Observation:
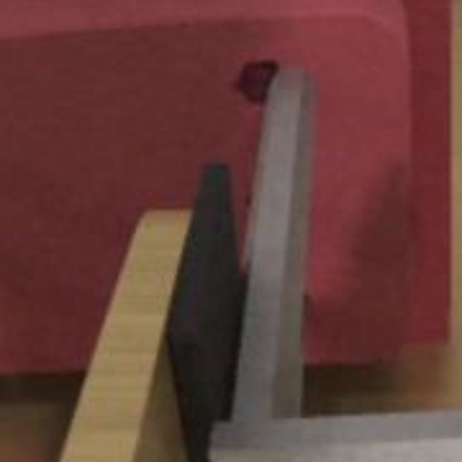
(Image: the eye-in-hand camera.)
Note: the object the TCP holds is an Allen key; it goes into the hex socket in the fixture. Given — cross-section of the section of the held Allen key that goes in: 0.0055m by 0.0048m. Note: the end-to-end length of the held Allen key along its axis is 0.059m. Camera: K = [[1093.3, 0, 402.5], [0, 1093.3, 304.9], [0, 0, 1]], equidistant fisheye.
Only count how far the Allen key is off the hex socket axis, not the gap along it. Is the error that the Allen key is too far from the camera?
No
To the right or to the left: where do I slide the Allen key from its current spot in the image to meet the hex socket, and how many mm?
To the left, 3.5 mm
